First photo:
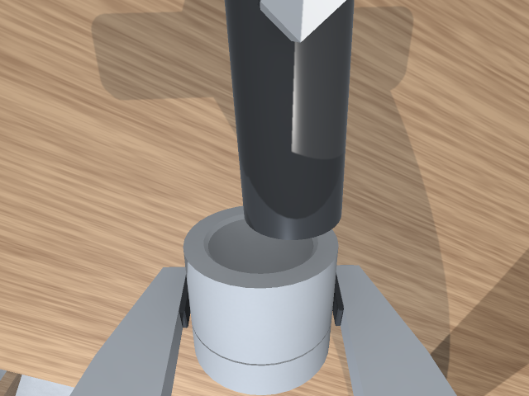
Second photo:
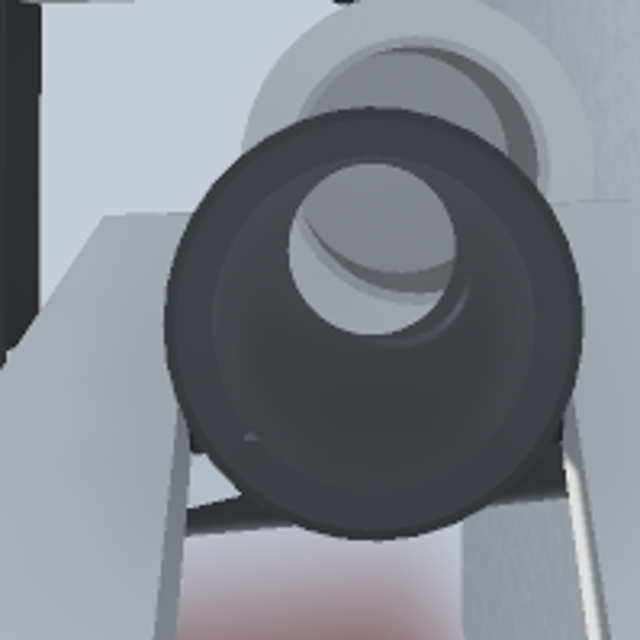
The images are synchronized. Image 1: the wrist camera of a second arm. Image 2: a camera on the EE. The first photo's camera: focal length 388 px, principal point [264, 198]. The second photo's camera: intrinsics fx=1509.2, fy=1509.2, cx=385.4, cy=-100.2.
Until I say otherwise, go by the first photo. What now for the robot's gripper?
Swing the held pipe's back end 2.5° right and 4.3° away from the camera, pivoting on its tip. Shift the held pipe 9 mm left and 7 mm away from the camera. Then guide it straight in.
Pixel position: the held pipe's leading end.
[292, 211]
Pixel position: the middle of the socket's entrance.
[260, 239]
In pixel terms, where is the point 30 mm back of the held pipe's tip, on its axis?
[290, 99]
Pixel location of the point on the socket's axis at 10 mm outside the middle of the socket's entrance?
[260, 209]
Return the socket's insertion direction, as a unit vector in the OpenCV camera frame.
[0.00, 0.90, 0.44]
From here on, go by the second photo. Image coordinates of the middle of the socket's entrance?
[418, 169]
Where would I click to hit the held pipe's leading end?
[372, 248]
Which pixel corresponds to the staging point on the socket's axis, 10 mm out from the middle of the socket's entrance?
[427, 172]
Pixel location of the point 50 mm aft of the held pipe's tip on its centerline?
[372, 277]
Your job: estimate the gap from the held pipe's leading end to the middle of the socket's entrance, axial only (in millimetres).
13 mm
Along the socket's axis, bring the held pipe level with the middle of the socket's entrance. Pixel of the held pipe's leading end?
[364, 238]
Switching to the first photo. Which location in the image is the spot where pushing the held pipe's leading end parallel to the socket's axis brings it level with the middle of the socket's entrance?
[291, 252]
